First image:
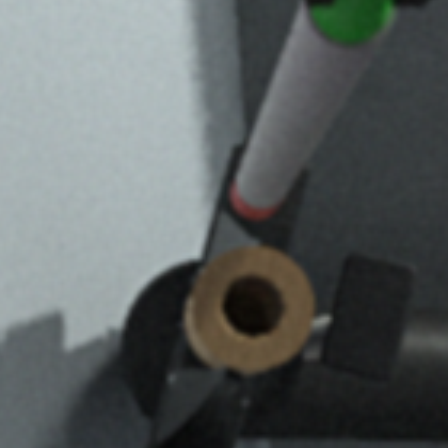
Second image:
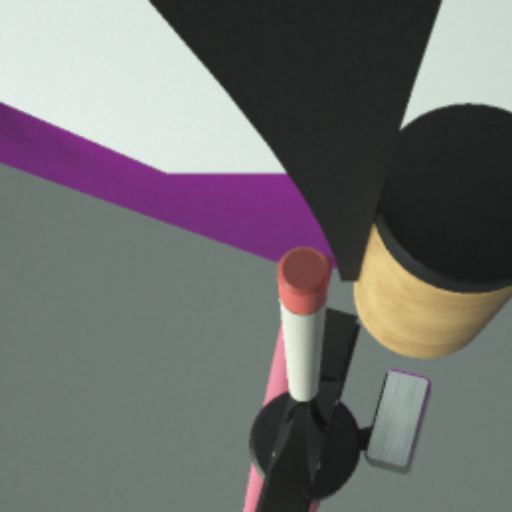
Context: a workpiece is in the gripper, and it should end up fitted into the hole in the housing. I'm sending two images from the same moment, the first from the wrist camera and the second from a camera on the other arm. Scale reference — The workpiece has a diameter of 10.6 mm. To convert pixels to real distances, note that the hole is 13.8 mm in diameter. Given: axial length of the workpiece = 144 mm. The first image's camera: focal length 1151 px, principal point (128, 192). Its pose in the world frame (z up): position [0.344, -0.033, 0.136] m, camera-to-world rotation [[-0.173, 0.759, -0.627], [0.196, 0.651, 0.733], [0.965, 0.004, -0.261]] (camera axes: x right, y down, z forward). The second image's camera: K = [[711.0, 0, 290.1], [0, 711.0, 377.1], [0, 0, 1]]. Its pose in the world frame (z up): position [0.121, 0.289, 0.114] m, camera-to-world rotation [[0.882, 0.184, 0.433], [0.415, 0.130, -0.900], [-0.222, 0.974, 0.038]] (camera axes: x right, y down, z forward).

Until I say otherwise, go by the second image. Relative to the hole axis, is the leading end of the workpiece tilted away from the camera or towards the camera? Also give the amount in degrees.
0.0°
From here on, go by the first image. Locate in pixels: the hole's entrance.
(252, 306)
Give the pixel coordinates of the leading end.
(255, 195)
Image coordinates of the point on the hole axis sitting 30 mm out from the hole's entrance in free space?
(266, 293)
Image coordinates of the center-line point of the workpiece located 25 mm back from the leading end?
(267, 172)
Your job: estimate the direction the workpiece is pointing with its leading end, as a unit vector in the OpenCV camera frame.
[0.02, 0.19, 0.98]
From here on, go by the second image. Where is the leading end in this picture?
(303, 269)
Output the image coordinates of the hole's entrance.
(423, 291)
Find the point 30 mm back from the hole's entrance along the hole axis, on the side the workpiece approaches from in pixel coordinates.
(402, 333)
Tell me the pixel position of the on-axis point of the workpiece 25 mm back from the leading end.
(303, 307)
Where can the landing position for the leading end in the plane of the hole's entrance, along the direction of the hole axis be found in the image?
(303, 262)
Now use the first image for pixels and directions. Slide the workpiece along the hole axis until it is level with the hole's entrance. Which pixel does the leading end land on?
(254, 199)
